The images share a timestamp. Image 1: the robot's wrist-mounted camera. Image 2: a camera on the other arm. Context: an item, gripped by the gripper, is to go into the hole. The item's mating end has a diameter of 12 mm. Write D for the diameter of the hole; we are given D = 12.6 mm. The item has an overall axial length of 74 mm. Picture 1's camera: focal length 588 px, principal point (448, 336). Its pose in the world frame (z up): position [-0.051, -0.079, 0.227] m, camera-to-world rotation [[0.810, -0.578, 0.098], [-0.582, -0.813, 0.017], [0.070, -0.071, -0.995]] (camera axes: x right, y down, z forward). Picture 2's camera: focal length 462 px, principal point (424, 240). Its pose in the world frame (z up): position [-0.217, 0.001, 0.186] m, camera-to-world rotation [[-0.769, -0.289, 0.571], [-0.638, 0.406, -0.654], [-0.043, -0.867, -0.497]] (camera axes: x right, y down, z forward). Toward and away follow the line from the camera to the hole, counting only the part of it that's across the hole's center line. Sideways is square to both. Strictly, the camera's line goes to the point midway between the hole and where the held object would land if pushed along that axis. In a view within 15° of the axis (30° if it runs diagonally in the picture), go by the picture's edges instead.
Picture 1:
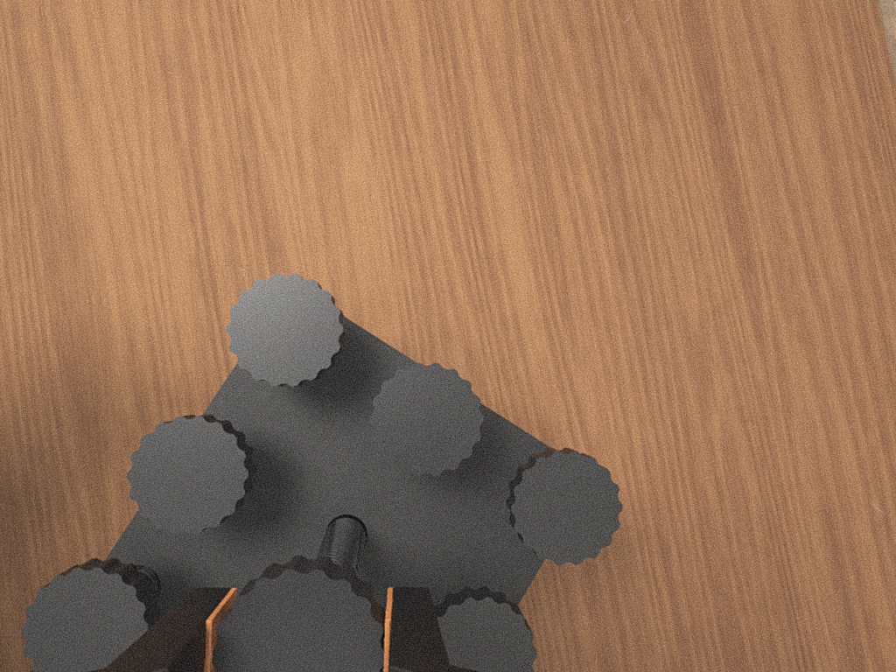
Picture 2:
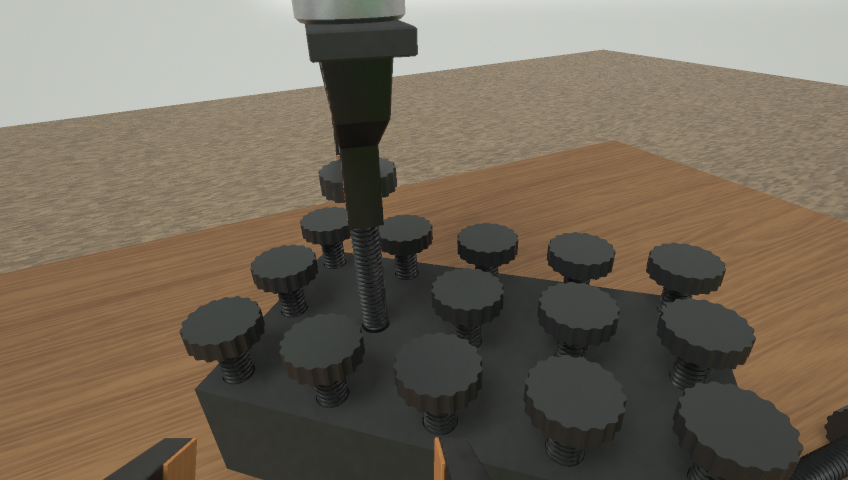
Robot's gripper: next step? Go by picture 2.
It's lined up and straight, so push it straight in.
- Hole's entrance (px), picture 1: (346, 536)
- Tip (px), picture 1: (345, 537)
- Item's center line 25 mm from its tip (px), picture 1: (334, 564)
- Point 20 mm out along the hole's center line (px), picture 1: (338, 557)
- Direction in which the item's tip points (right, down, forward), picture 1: [-0.07, 0.07, 0.99]
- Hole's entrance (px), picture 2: (375, 323)
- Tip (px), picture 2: (375, 322)
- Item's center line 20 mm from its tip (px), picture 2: (371, 286)
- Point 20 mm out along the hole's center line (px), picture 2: (371, 288)
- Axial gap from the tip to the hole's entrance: 1 mm
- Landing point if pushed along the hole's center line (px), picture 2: (376, 324)
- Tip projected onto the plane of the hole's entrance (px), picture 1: (345, 536)

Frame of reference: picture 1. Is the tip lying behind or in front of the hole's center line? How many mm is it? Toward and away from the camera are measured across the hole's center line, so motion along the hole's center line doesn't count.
0 mm
